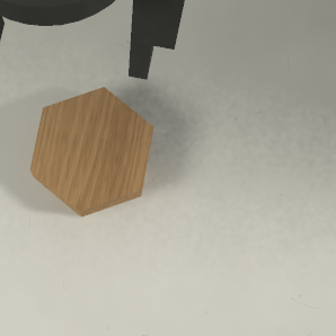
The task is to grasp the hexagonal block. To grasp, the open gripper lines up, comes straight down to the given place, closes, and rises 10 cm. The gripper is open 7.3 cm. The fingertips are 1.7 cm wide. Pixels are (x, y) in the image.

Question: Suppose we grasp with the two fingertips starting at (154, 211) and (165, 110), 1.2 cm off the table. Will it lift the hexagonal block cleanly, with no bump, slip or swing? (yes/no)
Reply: no
